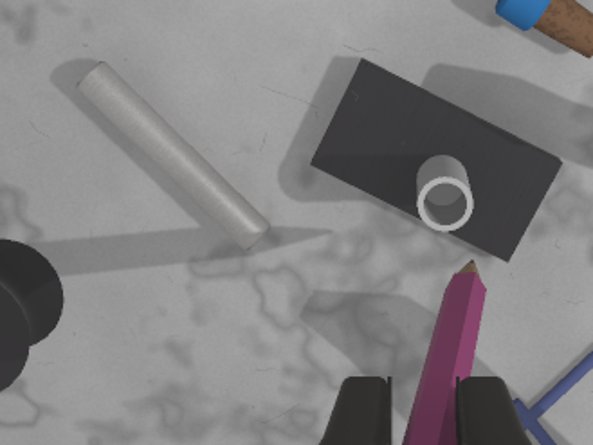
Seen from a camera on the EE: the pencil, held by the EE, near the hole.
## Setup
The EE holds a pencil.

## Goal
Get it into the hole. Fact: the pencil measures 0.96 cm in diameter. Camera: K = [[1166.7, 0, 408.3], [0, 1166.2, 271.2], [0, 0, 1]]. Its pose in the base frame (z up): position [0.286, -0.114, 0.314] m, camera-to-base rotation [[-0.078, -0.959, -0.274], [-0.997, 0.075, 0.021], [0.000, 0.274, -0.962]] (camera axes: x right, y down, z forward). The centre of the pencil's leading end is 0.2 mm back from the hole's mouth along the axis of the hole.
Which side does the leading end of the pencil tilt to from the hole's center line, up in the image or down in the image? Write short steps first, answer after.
Leading end at (472, 261)
50 mm back along its center line: (453, 341)
If it were straight, that would be at (485, 326)
The difference has a component of 16.1 px down in the image
At about 4.62 px/mm, that's 16.1 / 4.62 = 3.5 mm
Its tail end leans asin(3.5 / 50) = 4° that way, so its leading end points up in the image
Answer: Up
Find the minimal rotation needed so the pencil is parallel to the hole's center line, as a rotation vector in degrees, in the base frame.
[8, 3, 0]
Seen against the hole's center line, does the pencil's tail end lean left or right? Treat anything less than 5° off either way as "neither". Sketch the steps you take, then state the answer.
Leading end at (472, 261)
50 mm back along its center line: (453, 341)
If it were straight, that would be at (485, 326)
The difference has a component of 31.1 px left
At about 4.88 px/mm, that's 31.1 / 4.88 = 6.4 mm
Its tail end leans asin(6.4 / 50) = 7° that way, so its leading end points right
Answer: Left
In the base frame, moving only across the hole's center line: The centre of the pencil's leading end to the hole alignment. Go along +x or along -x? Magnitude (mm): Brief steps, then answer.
Move right ≈ -6.7 mm, along [-0.08, -1.00, 0.00]
Move down in the image ≈ -14.3 mm, along [-1.00, 0.08, 0.00]
x: -6.7 × -0.08 + -14.3 × -1.0 = 14.8 mm
Answer: +x, 14.8 mm
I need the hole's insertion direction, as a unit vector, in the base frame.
[0.00, 0.00, -1.00]
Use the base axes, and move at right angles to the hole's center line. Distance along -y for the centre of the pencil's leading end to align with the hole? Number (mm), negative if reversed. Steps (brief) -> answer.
Move right ≈ -6.7 mm, along [-0.08, -1.00, 0.00]
Move down in the image ≈ -14.3 mm, along [-1.00, 0.08, 0.00]
y: -6.7 × -1.0 + -14.3 × 0.08 = 5.6 mm
Answer: -5.6
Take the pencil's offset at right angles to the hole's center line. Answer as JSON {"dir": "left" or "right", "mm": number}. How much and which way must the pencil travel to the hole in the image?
{"dir": "left", "mm": 6.7}
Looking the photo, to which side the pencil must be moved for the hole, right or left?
Left
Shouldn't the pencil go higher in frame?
Yes
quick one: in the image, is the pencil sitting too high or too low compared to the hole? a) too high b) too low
b
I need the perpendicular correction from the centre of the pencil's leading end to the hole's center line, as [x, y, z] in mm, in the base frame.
[14.8, 5.6, 0.0]
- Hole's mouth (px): (445, 204)
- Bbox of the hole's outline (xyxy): [423, 183, 466, 225]
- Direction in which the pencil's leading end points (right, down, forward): [0.13, -0.34, 0.93]
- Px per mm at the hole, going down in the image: 4.0
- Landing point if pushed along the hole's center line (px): (472, 261)
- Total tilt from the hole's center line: 8°
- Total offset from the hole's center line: 15.8 mm
